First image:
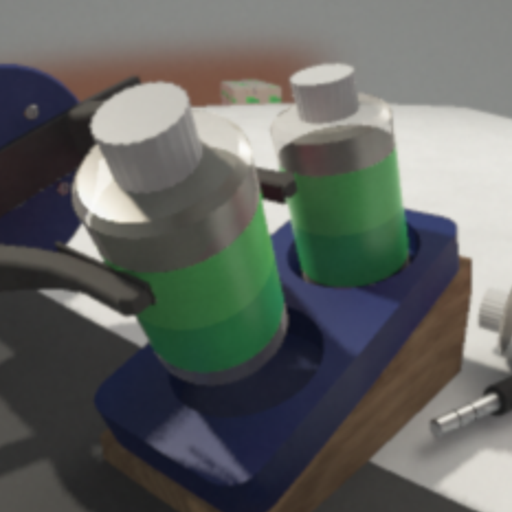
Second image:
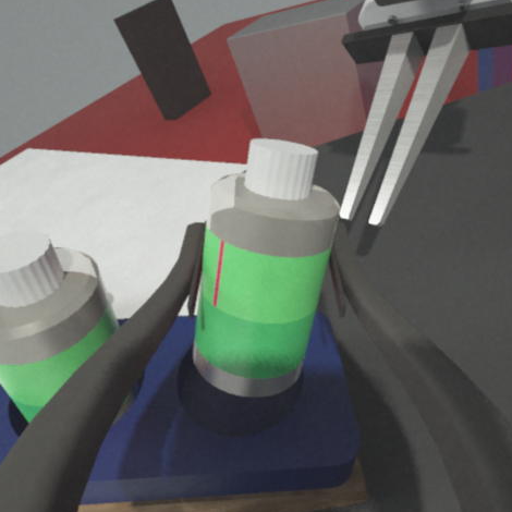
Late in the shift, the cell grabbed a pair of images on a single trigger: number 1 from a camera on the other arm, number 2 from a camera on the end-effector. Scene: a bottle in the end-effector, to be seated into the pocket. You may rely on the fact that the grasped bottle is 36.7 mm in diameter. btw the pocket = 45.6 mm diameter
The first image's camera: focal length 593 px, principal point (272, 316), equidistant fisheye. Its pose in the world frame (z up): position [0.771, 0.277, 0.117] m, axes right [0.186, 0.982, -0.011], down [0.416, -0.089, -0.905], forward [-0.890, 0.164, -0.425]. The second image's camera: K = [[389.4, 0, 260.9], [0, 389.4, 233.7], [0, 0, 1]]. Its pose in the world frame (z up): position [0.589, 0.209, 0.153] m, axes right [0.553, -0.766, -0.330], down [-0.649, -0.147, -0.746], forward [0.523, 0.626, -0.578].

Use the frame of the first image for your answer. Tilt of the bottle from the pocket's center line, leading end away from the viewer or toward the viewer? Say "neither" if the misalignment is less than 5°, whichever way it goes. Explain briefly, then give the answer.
If it were straight, the bottle would be seen about 52° from end-on
It's seen about 35° from end-on
Its rear end leans 52 - 35 = 17° toward the viewer, so its leading end points away from the viewer
Answer: Away

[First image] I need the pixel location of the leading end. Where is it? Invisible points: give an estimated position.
(220, 328)

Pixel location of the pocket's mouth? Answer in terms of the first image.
(244, 355)

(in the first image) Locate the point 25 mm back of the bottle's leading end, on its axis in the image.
(198, 271)

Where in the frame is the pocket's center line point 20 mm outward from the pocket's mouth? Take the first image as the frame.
(226, 300)

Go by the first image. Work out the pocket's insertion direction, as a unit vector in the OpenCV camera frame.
[0.21, 0.75, 0.62]

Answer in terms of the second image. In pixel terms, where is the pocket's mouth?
(240, 373)

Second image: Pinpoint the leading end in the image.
(247, 359)

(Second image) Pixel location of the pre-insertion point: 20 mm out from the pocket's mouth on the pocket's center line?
(237, 337)

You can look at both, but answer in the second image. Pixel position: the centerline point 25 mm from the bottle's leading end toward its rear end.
(258, 296)

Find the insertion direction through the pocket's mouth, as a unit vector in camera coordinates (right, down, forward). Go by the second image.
[0.01, 0.80, 0.60]

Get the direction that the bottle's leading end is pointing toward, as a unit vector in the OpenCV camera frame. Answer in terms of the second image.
[-0.15, 0.91, 0.38]

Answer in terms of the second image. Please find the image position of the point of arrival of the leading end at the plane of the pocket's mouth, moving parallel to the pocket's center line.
(248, 379)

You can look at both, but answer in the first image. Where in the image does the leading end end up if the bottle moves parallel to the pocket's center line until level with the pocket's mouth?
(231, 358)
